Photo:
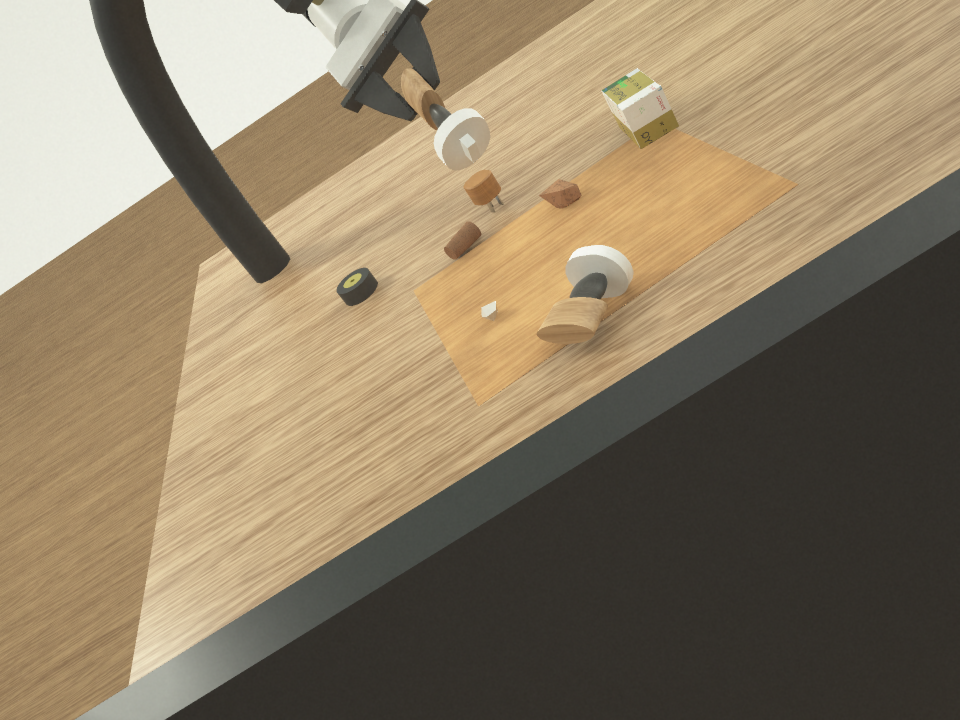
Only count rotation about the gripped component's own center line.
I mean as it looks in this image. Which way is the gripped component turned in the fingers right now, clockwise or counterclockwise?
Clockwise
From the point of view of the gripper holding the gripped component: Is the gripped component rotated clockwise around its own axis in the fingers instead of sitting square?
No
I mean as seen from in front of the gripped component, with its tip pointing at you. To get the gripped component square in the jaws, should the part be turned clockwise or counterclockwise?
Counterclockwise
